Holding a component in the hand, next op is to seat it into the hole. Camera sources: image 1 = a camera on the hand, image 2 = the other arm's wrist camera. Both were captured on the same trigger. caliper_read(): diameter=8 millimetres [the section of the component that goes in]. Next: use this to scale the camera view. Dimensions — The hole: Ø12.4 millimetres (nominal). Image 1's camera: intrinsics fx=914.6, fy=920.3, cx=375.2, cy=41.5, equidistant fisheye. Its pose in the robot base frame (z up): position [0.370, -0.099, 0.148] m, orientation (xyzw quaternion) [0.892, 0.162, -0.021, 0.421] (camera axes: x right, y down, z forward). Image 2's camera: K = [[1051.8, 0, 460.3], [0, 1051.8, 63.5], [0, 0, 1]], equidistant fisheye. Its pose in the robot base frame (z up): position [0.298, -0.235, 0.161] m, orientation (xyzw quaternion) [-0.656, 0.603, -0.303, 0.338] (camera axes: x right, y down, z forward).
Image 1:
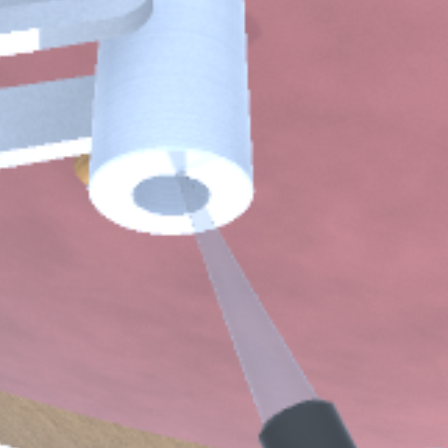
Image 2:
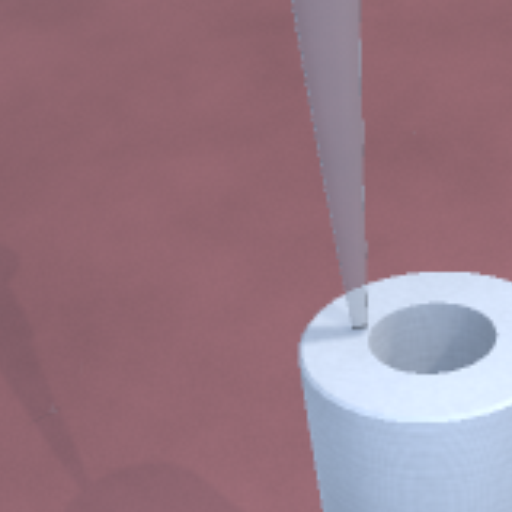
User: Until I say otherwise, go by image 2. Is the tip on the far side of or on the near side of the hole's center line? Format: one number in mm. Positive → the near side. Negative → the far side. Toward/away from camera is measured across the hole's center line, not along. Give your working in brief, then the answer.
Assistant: Image 2: tip at (360, 327), hole at (432, 336)
Image 1: tip at (180, 173), hole at (171, 195)
Let g be the gap along the axis, d the offset away from image 2's camera, and s the offset to the right in image 2
s ≈ -6.9 mm
In image 2 it looks 1.4 mm out along the axis: 0.83 g + 0.55 d + 0.02 s = 1.4
In image 1 it looks 1.4 mm across the axis (right is positive): 0.99 d + 0.11 s = 1.4
Solving: g = 0.4 mm, d = 2.2 mm
Answer: -2.2
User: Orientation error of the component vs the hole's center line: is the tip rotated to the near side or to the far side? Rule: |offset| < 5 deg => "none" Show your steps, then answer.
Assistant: If it were straight, the component would be seen about 57° from end-on
It's seen about 77° from end-on
Its tail end leans 77 - 57 = 20° to the far side, so its tip points to the near side
Answer: Near side
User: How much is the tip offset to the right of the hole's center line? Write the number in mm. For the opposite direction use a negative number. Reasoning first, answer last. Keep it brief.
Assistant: Tip at (360, 327), hole at (432, 336)
Gap along the axis ≈ 0.4 mm
Pushed straight in, it lands at (360, 330)
Its miss has a component of 70.9 px left
Scale that way ≈ 10.32 px/mm
Offset = 70.9 / 10.32 = 6.9 mm
Answer: -6.9
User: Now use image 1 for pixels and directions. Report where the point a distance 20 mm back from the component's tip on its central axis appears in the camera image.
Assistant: (230, 285)
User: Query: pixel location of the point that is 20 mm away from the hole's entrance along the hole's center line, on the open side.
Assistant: (172, 314)
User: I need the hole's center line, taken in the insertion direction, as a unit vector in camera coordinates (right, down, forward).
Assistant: [-0.13, -0.76, 0.64]
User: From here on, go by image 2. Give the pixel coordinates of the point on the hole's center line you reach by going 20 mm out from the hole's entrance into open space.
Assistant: (418, 146)
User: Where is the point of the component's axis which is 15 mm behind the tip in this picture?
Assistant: (343, 176)
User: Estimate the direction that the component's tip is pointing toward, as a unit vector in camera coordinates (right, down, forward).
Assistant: [0.10, 1.00, -0.01]
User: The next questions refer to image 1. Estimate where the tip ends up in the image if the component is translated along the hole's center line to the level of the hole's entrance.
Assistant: (180, 171)
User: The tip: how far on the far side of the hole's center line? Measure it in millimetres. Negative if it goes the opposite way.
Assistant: -7.1
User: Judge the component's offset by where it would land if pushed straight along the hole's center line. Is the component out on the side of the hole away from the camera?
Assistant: No
